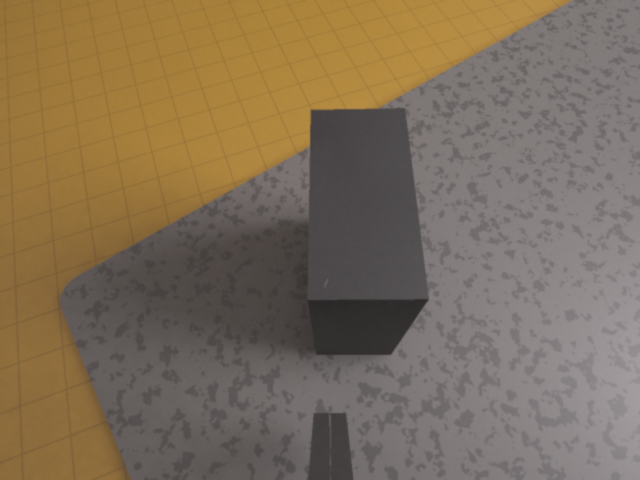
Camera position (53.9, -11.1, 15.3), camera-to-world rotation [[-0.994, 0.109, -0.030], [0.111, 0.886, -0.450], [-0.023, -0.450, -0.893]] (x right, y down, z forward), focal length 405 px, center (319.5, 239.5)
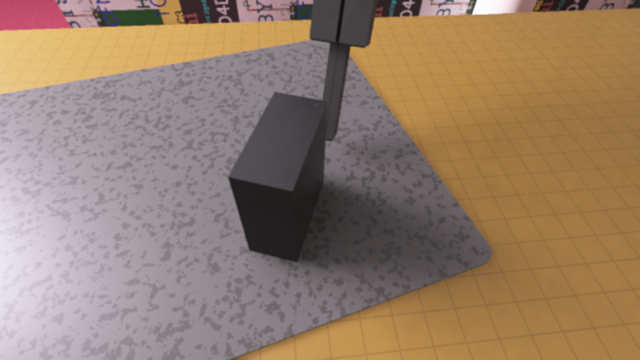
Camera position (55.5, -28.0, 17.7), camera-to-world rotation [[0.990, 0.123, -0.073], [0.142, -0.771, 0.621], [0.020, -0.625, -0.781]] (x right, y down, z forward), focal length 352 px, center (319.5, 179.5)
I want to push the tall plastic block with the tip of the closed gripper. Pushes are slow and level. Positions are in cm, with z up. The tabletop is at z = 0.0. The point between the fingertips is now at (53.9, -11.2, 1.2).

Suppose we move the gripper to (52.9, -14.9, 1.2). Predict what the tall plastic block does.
It slides along with almost no turn.
